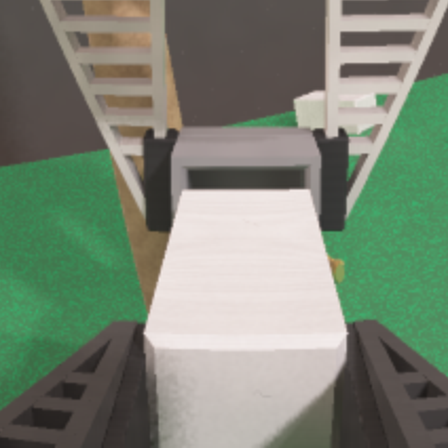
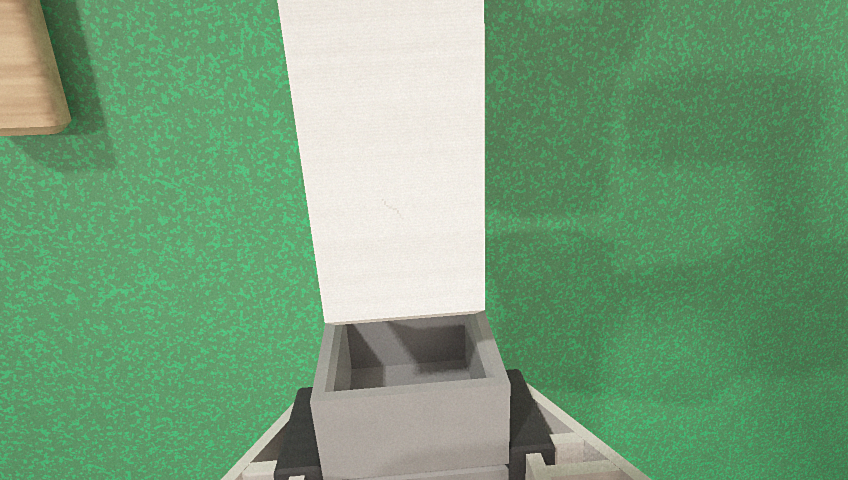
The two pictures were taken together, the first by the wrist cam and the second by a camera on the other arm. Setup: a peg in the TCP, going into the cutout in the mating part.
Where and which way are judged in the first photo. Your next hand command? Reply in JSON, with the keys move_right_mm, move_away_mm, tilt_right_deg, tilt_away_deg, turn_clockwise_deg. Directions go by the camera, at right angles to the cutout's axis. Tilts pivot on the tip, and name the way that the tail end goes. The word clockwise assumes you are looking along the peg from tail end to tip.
{"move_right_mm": 0.0, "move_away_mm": 0.0, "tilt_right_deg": 0, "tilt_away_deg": 0, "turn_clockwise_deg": 0}
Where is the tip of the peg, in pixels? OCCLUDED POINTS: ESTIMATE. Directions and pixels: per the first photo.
[245, 244]
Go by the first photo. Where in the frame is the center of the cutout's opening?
[245, 225]
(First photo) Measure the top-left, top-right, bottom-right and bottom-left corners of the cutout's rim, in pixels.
[186, 170], [305, 170], [303, 276], [188, 276]
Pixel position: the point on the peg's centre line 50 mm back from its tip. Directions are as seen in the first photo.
[245, 409]
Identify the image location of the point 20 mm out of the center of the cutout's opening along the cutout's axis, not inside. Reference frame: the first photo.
[245, 270]
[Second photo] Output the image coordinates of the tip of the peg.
[403, 286]
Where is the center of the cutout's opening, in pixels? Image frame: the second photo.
[407, 336]
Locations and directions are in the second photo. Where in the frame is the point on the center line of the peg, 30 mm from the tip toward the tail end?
[388, 84]
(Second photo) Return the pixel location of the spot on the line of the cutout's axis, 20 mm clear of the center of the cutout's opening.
[398, 220]
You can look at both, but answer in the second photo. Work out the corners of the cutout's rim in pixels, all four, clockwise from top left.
[343, 307], [464, 297], [486, 373], [332, 386]
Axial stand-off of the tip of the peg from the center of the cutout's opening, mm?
9 mm
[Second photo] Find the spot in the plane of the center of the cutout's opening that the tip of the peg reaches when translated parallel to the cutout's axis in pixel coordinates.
[407, 336]
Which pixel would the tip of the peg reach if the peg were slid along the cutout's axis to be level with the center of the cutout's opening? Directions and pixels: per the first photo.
[245, 225]
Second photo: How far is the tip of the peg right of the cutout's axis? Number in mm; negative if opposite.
0
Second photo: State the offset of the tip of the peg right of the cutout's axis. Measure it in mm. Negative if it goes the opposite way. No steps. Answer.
0
